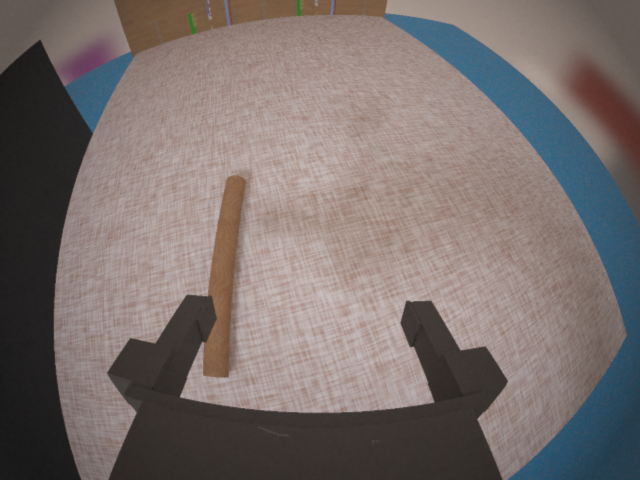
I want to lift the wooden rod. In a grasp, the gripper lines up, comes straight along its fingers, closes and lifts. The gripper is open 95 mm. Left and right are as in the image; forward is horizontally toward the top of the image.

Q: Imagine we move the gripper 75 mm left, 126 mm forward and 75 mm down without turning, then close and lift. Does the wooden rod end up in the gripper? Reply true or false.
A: true

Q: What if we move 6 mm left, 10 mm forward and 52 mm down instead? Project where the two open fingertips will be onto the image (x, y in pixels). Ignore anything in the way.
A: (231, 309) and (367, 313)

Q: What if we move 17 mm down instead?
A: (224, 313) and (392, 317)

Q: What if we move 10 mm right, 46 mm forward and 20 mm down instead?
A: (249, 242) and (398, 246)

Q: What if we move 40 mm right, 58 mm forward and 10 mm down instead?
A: (297, 218) and (442, 224)

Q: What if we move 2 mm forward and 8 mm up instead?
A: (209, 298) and (407, 303)

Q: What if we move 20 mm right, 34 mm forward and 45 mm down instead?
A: (269, 275) and (402, 277)

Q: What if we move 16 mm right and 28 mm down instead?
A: (255, 318) and (411, 319)

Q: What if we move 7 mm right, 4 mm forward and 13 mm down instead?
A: (235, 306) and (405, 309)
